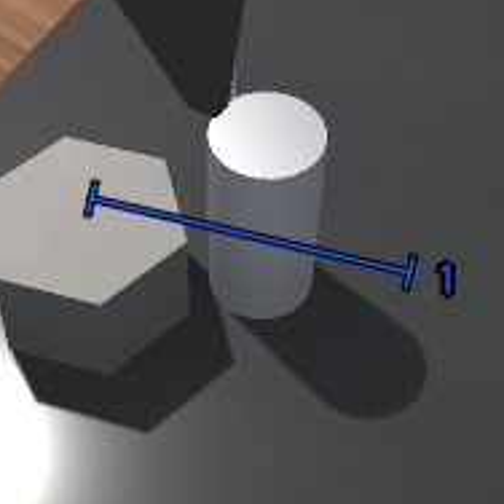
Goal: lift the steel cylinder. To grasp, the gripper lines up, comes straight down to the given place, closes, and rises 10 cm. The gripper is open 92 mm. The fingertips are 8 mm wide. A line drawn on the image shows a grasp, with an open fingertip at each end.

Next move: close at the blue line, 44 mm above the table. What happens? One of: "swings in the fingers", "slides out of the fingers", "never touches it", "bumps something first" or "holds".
slides out of the fingers
